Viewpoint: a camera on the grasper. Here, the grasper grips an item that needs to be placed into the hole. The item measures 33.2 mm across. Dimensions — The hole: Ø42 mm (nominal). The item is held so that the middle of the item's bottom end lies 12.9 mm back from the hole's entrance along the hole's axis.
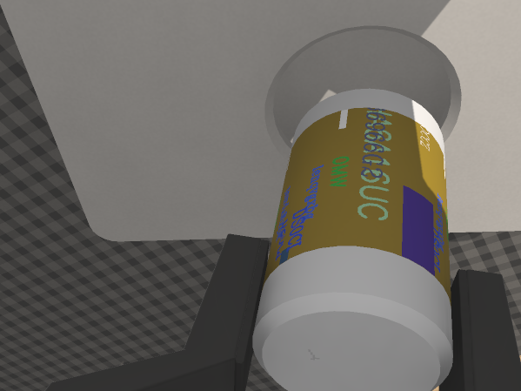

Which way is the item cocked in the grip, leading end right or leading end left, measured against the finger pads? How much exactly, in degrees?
0°

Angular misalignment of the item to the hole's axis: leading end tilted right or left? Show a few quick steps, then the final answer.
Leading end at (366, 147)
50 mm back along its center line: (352, 326)
If it were straight, that would be at (387, 335)
The difference has a component of 33.9 px left
At about 5.82 px/mm, that's 33.9 / 5.82 = 5.8 mm
Its rear end leans asin(5.8 / 50) = 7° that way, so its leading end points right
Final answer: right

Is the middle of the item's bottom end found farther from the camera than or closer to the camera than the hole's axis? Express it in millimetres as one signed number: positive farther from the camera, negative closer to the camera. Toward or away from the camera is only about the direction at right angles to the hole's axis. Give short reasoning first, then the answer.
Leading end at (366, 147), hole at (361, 113)
Gap along the axis ≈ 12.9 mm
Pushed straight in, it lands at (363, 111)
Its miss has a component of 1.8 px closer to the camera
Scale that way ≈ 3.38 px/mm
Offset = 1.8 / 3.38 = 0.5 mm
Final answer: -0.5

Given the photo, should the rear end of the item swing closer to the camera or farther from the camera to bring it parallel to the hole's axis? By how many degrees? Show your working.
If it were straight, the item would be seen about 41° from end-on
It's seen about 38° from end-on
Its rear end leans 41 - 38 = 3° closer to the camera, so its leading end points farther from the camera
Final answer: 3° farther

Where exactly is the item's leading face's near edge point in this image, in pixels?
(361, 91)

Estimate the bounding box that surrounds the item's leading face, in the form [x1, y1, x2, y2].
[302, 91, 434, 195]
